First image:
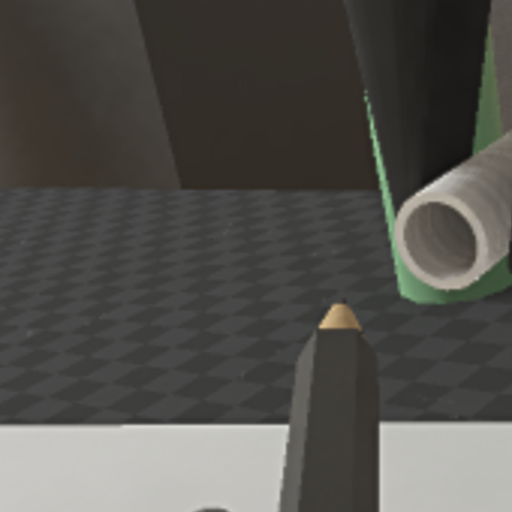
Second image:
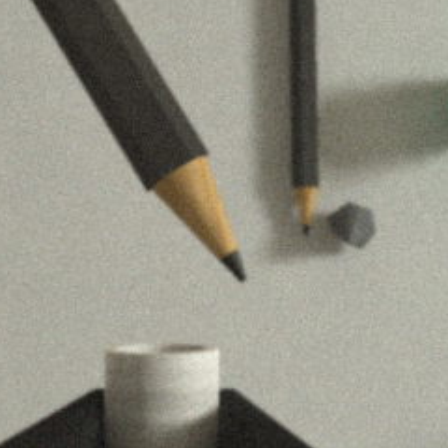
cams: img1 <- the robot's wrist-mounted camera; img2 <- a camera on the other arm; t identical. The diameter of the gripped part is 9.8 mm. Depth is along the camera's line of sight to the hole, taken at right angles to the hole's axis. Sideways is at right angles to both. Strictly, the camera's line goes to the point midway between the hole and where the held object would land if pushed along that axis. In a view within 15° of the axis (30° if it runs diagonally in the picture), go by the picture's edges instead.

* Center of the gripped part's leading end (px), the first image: (341, 300)
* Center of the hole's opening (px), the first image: (440, 241)
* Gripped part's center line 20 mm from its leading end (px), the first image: (337, 372)
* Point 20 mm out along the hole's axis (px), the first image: (359, 301)
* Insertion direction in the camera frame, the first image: [0.54, -0.43, 0.72]
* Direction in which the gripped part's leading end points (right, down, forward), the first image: [0.04, -0.47, 0.88]
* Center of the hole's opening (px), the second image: (161, 348)
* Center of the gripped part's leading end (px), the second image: (244, 281)
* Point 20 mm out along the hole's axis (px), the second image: (161, 183)
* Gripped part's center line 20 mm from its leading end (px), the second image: (165, 152)
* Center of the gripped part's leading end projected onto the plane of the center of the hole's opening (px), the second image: (244, 342)
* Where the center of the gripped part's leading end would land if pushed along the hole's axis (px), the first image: (372, 277)
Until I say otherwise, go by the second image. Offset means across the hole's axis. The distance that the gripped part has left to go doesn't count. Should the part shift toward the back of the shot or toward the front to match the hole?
Toward the front
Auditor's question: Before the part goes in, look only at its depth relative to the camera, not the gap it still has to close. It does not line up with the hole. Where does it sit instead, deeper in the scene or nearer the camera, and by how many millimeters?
Deeper in the scene, 7.5 mm
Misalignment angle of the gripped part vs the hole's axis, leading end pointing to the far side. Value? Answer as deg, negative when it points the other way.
1.3
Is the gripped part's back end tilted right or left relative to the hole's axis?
Left
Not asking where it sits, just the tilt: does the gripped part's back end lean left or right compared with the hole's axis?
Left
